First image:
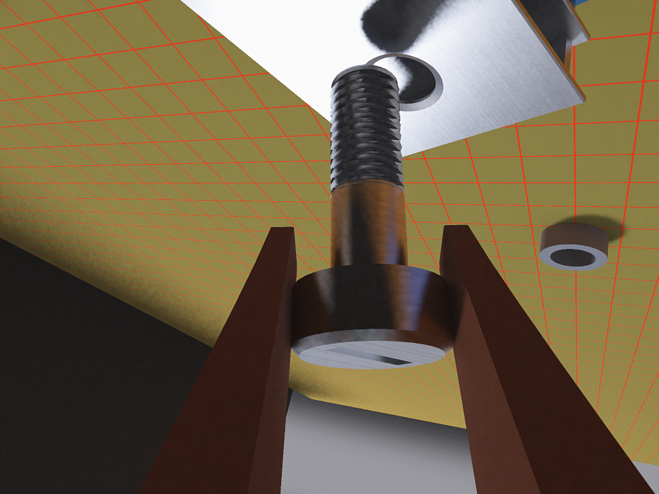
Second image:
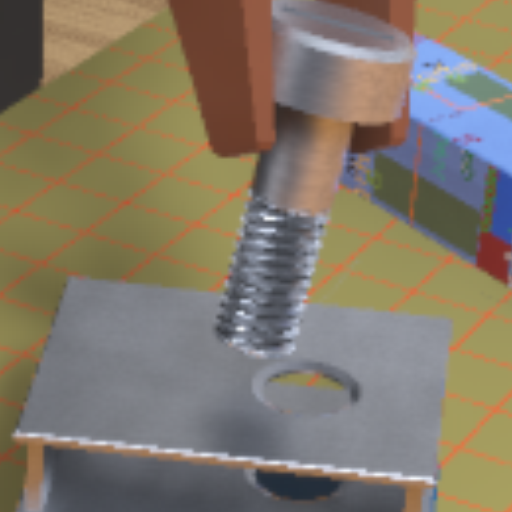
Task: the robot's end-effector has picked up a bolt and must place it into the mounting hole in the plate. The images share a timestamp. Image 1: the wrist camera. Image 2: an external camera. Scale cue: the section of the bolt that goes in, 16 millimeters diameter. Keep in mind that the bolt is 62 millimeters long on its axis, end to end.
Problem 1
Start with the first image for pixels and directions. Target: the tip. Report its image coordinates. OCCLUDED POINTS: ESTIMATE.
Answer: [364, 85]
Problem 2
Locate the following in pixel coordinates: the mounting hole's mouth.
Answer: [400, 84]
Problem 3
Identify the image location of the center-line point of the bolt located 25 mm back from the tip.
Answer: [366, 181]
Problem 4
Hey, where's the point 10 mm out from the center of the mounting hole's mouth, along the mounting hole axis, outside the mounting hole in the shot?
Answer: [393, 117]
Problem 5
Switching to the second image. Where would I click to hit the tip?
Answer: [252, 342]
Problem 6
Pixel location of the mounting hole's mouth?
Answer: [306, 387]
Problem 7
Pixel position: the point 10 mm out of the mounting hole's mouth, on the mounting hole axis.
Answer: [310, 341]
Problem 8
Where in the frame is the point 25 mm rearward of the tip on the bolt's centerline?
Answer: [285, 218]
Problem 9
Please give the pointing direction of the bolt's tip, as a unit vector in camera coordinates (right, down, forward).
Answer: [-0.24, 0.86, 0.45]
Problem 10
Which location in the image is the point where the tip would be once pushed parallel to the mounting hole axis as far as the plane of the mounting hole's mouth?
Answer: [249, 382]
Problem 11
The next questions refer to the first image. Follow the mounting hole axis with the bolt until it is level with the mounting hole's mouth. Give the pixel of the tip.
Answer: [371, 57]
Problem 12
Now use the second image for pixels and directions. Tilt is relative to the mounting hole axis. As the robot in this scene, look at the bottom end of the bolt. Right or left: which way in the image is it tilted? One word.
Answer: left
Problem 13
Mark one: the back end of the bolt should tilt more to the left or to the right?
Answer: left
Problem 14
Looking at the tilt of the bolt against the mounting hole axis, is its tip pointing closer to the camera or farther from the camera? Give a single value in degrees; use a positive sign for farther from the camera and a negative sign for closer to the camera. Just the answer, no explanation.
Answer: -9
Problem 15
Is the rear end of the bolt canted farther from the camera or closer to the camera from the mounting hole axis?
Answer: farther
